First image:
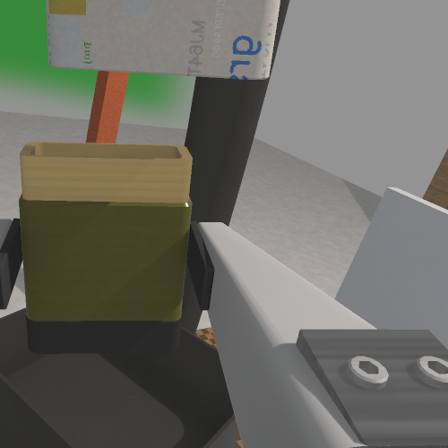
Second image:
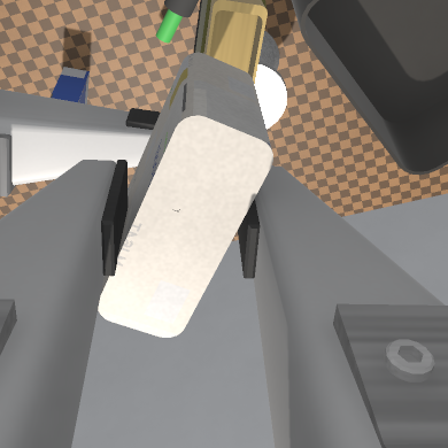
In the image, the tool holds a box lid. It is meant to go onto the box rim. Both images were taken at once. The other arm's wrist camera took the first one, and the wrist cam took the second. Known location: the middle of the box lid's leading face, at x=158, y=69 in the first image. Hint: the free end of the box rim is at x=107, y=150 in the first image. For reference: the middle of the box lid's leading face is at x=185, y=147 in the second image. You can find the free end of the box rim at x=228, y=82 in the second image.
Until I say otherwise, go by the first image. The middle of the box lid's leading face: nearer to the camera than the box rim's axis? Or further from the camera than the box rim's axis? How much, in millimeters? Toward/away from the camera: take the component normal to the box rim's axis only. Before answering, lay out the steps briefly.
The first image: leading end at x=158, y=69, box rim at x=107, y=150
The second image: leading end at x=185, y=147, box rim at x=228, y=82
Let g be the gap along the axis, d the offset away from the first image's camera, and s the offset to the right in the first image
s ≈ 9.8 mm
In the first image it looks 15.3 mm out along the axis: 0.96 g + 0.26 d - 0.01 s = 15.3
In the second image it looks -11.2 mm across the axis (right is positive): 0.93 d - 0.37 s = -11.2
Solving: g = 18.2 mm, d = -8.1 mm
Final answer: Nearer, 8.1 mm
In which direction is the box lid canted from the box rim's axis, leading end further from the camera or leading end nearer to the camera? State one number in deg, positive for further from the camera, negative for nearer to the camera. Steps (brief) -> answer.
If it were straight, the box lid would be seen about 85° from end-on
It's seen about 84° from end-on
Its rear end leans 85 - 84 = 1° nearer to the camera, so its leading end points further from the camera
Final answer: +1
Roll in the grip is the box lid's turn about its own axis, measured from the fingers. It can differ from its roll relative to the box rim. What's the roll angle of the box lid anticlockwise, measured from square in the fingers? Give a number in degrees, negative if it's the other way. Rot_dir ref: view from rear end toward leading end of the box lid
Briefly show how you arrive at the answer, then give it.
Across its leading end, its midline runs from x=58, y=63 to x=267, y=75
Square in the fingers, that would run from x=51, y=67 to x=259, y=70
So it's rolled about 21° clockwise
Final answer: -21
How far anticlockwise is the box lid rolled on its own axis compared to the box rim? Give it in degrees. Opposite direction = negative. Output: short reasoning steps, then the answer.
Across its leading end, its midline runs from x=58, y=63 to x=267, y=75
Matched to the box rim, that would run from x=51, y=66 to x=262, y=71
So it's rolled about 16° clockwise
Final answer: -16
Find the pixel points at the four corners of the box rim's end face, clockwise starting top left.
x=27, y=141, x=185, y=145, x=193, y=160, x=18, y=155
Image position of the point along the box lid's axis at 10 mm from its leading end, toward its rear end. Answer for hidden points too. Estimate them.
x=161, y=10
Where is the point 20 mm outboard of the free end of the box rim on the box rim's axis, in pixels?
x=108, y=53
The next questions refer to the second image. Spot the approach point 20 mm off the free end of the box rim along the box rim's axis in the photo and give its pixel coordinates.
x=234, y=114
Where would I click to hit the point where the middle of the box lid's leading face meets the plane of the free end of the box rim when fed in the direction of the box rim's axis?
x=186, y=115
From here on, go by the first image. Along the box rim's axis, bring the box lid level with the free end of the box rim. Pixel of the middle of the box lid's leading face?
x=153, y=162
